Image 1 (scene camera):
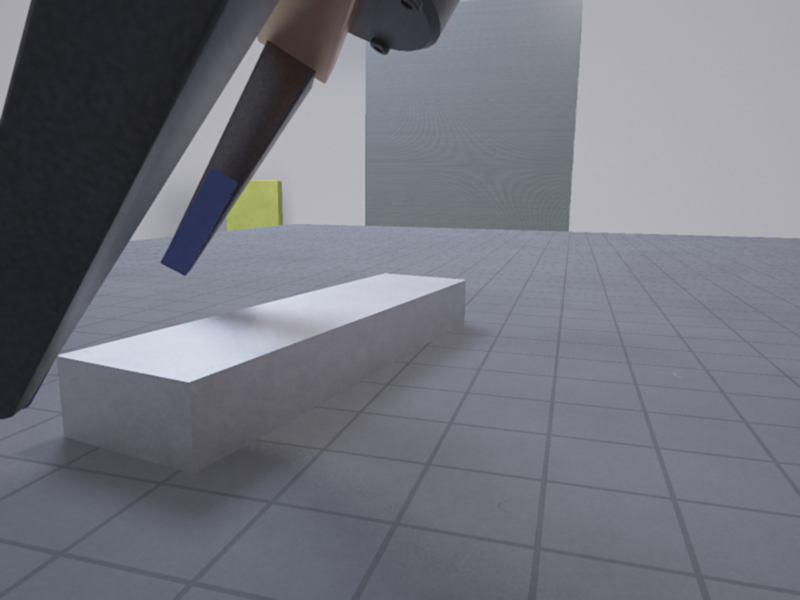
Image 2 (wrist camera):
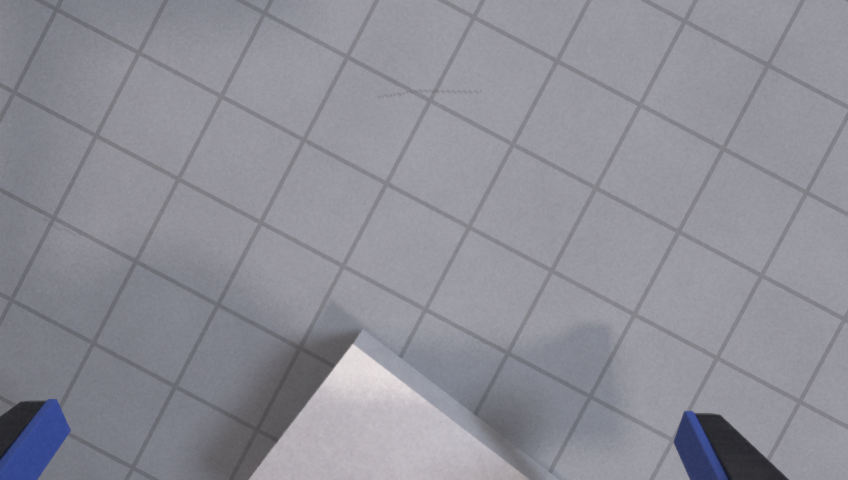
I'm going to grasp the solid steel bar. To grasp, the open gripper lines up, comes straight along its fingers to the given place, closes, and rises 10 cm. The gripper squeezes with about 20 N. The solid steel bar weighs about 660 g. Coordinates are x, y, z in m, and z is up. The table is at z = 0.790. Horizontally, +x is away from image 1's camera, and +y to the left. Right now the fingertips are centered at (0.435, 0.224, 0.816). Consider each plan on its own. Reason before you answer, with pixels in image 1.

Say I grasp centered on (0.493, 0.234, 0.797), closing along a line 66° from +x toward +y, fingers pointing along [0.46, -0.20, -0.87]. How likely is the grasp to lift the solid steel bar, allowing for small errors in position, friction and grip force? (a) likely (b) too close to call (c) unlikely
Open fingertips: (59, 314) and (336, 351)
Their height above the table: 0.007 m
Way in: a finger hits the solid steel bar at (317, 323).
Answer: c

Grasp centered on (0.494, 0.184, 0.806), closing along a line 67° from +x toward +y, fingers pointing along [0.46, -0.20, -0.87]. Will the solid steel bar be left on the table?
Open fingertips: (204, 290) and (523, 320)
Their height above the table: 0.016 m
Way in: clear.
The fingers overlap it by 0.004 m from their tips.
Width at the pads: 0.034 m
Once gripped, the pads press on it head-on.
Weight: about 660 g
Center of mass: (327, 333)
The pads can hold that.
Answer: No

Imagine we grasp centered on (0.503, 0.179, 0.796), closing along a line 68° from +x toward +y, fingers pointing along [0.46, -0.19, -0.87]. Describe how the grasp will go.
Open fingertips: (226, 313) and (534, 347)
Their height above the table: 0.006 m
Way in: clear.
The fingers overlap it by 0.015 m from their tips.
Width at the pads: 0.035 m
Once gripped, the pads press on it head-on.
Weight: about 660 g
Center of mass: (327, 333)
The pads can hold that.
Answer: It's held firmly, and lifts cleanly.
